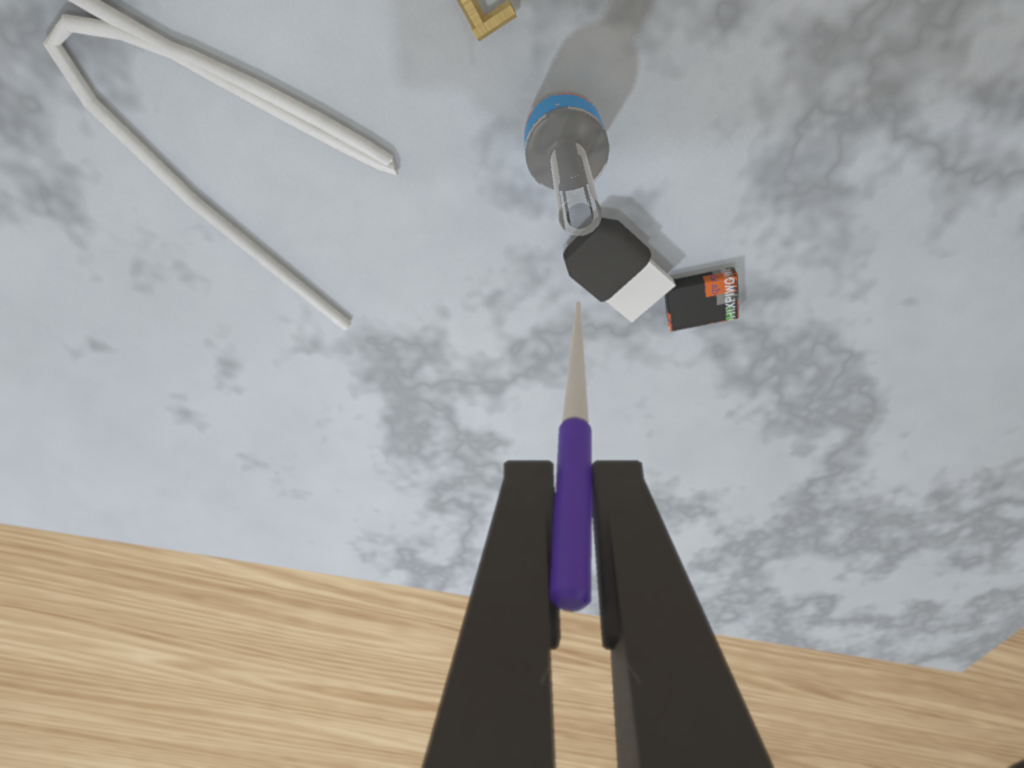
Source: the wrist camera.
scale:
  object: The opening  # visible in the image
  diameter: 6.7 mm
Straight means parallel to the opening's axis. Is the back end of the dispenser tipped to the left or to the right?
left
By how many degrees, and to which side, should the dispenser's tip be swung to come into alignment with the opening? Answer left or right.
6 degrees, left
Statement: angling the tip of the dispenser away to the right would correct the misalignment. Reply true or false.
false
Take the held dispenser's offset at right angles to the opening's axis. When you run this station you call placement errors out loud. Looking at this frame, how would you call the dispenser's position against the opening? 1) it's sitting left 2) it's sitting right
1
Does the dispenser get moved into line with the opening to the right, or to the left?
right
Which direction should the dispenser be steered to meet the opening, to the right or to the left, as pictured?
It should be steered to the right.
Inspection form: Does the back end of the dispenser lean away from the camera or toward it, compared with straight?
The back end leans 4° away from the camera.
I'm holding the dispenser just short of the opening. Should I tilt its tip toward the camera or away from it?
Away from the camera.
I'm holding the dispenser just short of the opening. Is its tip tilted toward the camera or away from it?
Toward the camera.
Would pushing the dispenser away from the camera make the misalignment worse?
Yes
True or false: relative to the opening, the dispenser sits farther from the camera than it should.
True
